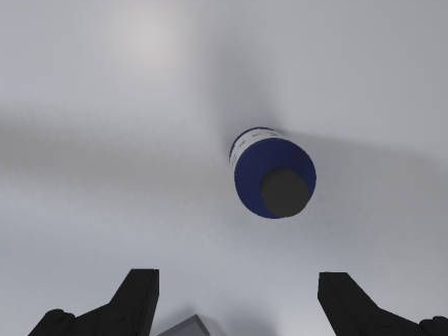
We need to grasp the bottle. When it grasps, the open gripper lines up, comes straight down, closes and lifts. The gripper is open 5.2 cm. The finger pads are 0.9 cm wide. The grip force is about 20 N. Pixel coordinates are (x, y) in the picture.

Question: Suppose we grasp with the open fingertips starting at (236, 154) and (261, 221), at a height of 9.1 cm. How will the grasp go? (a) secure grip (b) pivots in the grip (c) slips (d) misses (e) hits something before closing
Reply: c
